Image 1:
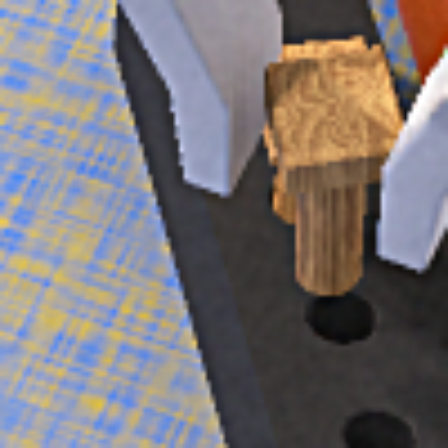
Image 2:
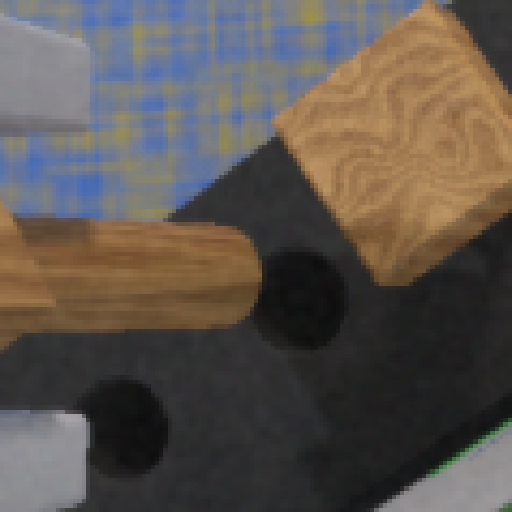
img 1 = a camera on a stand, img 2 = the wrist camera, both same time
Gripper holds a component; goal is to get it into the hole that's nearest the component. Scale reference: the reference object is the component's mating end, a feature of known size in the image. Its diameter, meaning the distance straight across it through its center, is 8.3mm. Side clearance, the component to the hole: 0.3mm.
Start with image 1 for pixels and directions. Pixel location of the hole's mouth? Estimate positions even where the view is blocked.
(342,315)
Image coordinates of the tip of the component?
(327,267)
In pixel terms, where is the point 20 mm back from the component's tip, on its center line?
(331,185)
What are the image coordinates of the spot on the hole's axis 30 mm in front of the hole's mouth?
(365,155)
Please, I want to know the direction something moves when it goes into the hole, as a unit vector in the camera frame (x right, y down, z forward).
[0.00, 0.73, 0.68]
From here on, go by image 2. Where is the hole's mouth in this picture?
(296,302)
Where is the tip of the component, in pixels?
(219,276)
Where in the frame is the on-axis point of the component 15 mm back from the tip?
(99,274)
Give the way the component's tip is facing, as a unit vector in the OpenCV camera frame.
[0.50, -0.01, 0.86]
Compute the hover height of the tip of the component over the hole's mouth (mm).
10.7
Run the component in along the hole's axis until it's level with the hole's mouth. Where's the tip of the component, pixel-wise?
(268,278)
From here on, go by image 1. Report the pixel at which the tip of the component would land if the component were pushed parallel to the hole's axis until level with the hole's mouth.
(319,323)
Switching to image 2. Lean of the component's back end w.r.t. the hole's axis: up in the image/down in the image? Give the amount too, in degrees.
1° down
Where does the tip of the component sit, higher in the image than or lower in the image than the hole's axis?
higher
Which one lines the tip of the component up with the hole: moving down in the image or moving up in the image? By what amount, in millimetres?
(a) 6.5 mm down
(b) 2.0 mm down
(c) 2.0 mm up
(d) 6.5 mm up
b
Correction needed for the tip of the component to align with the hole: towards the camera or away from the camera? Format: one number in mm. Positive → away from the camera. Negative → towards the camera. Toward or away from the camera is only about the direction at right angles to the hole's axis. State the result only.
-2.6
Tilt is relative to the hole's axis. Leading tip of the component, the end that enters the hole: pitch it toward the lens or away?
Away
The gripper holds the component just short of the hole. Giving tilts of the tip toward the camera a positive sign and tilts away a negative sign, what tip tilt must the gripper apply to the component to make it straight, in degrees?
-12°
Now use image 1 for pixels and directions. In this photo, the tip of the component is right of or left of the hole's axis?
left
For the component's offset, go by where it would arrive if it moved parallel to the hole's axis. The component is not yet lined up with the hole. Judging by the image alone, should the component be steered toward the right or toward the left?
Toward the right
